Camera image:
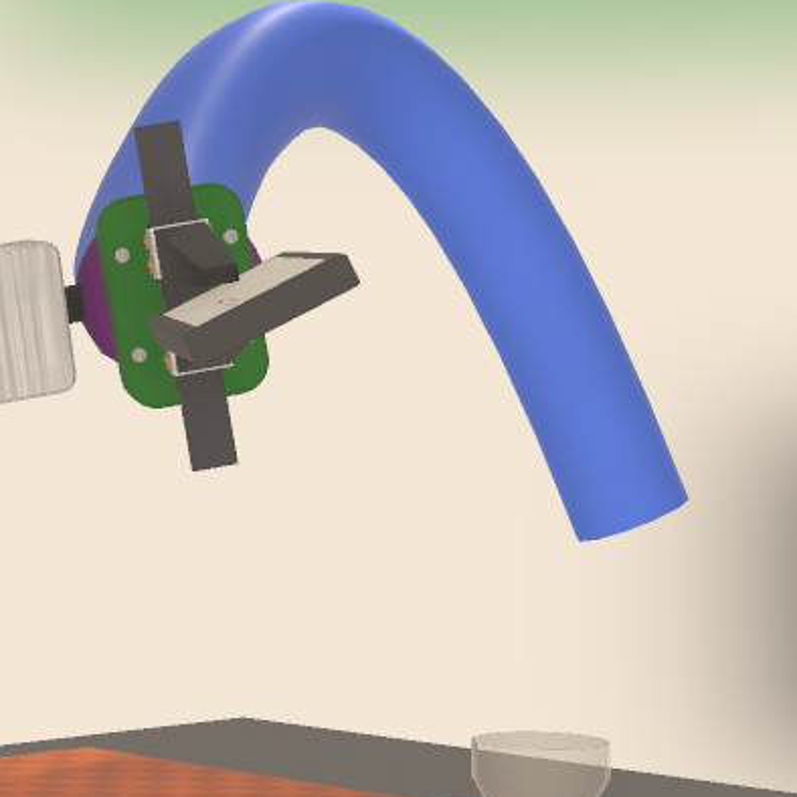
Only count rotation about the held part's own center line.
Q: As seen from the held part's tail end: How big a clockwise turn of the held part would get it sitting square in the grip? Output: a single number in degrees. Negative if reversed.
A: -17
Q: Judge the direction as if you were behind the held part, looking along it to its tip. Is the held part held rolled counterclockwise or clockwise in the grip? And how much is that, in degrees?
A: Clockwise, 17 degrees
